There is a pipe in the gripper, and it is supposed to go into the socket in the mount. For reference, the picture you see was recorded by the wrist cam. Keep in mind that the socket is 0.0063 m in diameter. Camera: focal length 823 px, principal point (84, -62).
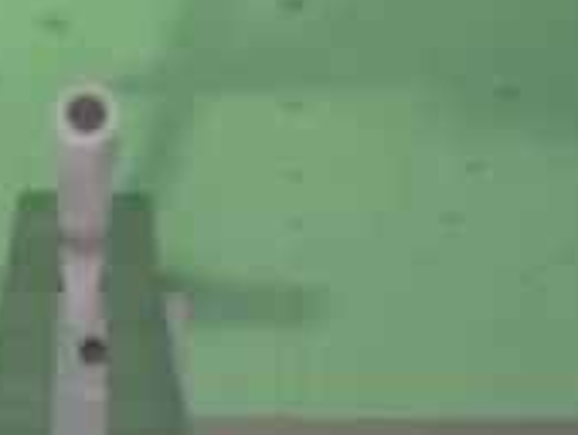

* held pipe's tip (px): (81, 310)
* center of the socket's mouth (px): (92, 351)
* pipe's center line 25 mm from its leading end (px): (82, 284)
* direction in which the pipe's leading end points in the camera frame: [-0.01, 0.55, 0.83]
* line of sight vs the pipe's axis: 9 degrees

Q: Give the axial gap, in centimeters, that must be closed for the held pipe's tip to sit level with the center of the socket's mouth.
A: Unclear from nearly end-on: probably 3.1 to 5.3 cm. A side view would settle it.
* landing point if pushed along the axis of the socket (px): (92, 350)
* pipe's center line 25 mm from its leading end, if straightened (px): (72, 277)

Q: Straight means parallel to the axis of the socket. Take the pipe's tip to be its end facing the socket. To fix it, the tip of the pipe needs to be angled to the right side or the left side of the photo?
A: It needs to be angled to the right side.

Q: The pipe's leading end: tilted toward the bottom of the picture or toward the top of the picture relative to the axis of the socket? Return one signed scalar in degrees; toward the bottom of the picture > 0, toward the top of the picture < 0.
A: -2
